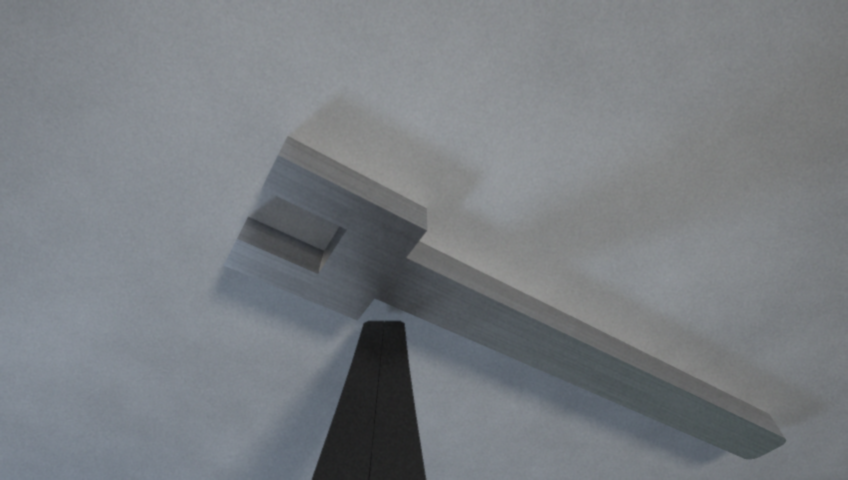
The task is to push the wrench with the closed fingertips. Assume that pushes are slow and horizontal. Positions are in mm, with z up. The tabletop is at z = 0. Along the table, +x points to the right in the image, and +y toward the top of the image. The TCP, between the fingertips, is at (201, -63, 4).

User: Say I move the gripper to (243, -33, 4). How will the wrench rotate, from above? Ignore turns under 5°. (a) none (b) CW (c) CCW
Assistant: b
